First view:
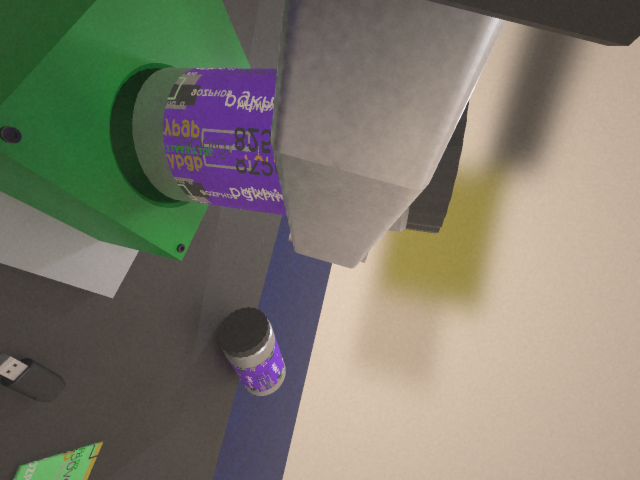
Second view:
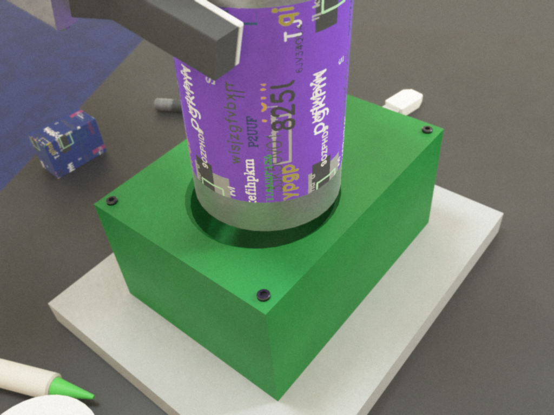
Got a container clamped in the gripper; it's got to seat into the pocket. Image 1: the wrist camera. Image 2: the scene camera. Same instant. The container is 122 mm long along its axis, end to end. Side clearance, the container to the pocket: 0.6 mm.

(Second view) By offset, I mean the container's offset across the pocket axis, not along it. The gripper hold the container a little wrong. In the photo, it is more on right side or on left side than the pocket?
Right side

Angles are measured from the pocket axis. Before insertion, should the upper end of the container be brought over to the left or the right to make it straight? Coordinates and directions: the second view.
left

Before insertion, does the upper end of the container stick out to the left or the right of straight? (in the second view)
right

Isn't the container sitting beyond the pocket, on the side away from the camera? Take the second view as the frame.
Yes
